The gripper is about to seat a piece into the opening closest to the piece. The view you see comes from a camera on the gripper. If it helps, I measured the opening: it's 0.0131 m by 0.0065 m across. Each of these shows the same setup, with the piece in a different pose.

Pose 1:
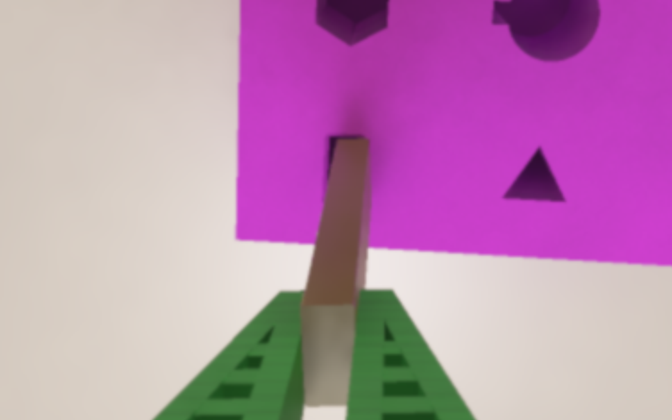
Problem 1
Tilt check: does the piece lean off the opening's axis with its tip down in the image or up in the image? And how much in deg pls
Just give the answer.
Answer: 0°

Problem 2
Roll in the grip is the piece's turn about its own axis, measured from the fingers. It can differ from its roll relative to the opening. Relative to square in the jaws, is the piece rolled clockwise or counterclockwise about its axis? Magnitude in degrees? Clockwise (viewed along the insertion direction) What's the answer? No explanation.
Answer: 0°

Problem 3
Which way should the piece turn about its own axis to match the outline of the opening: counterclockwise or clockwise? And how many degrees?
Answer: 5° clockwise

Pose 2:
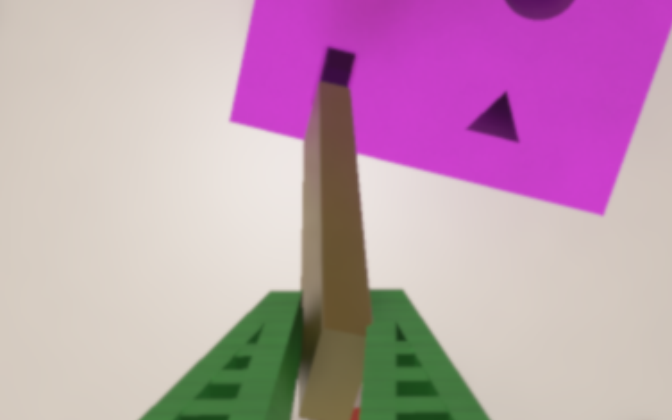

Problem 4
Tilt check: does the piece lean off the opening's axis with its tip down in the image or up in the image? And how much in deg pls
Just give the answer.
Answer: 4° up

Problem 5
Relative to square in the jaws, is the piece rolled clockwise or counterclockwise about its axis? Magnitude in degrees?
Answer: 16° clockwise

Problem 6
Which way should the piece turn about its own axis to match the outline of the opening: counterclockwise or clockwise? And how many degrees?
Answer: 0°

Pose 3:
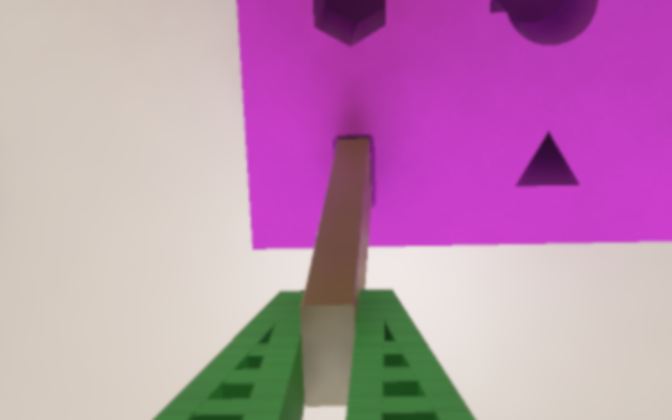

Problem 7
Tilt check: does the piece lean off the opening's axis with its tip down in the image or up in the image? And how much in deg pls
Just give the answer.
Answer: 0°

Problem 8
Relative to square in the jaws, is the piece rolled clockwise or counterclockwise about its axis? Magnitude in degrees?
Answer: 0°

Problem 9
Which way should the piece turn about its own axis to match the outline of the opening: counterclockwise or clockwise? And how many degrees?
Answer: 0°
